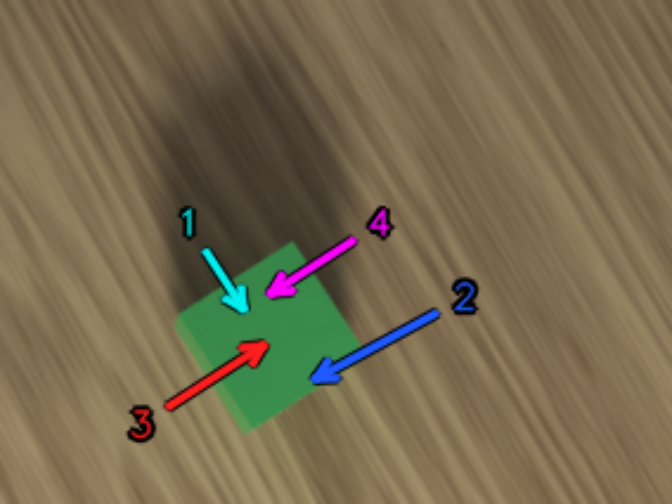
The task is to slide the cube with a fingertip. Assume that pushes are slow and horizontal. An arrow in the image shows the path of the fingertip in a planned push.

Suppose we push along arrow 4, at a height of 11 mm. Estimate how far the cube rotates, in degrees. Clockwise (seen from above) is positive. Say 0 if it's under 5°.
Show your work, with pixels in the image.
The push goes from (352, 240) to (271, 293).
In the image, it goes mostly left.
The center of mass is at (267, 340). Projected to the push's height, it's at (264, 344).
The push's line passes above the center of mass.
Pushing left, above the center of mass, turns it counterclockwise.
Answer: -25
